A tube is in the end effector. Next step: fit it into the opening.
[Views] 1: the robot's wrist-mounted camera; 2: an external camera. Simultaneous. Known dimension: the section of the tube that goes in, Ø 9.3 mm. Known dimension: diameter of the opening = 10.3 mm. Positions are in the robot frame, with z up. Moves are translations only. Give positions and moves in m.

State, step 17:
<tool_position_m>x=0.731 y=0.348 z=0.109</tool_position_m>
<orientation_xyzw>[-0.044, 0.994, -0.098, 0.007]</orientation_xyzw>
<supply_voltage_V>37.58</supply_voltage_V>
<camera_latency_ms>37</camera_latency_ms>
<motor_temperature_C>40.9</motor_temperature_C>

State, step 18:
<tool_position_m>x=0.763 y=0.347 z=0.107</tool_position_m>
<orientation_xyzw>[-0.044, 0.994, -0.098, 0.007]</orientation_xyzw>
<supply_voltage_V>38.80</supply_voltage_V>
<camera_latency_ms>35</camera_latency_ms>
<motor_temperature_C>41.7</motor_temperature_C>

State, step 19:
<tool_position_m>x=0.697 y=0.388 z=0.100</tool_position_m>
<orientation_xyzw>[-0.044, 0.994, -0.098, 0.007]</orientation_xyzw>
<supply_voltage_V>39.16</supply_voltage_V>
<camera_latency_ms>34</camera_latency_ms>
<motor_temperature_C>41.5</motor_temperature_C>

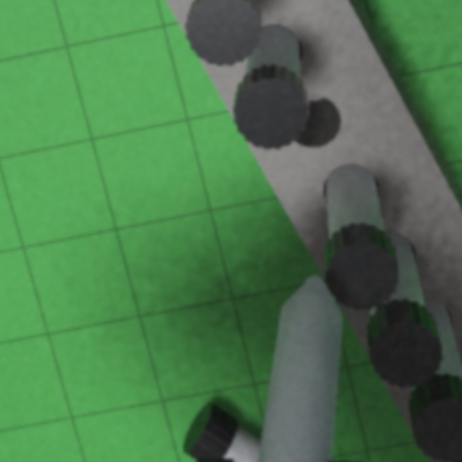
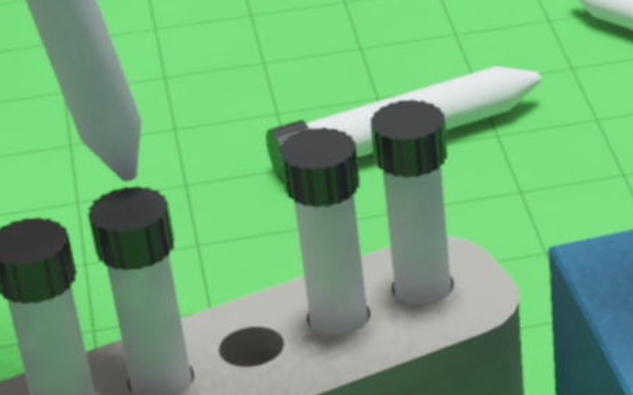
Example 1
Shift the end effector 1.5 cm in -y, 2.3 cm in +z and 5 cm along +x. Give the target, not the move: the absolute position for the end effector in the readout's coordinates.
x=0.747 y=0.373 z=0.123

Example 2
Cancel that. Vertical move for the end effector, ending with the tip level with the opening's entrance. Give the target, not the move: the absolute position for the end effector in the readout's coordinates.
x=0.697 y=0.388 z=0.067

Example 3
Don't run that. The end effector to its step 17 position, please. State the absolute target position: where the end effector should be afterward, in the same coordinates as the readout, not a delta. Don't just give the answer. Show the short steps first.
Now at x=0.697 y=0.388 z=0.100
Move by x=0.034 y=-0.040 z=0.009
x: 0.697 + 0.034 = 0.731
y: 0.388 - 0.040 = 0.348
z: 0.100 + 0.009 = 0.109
So: x=0.731 y=0.348 z=0.109
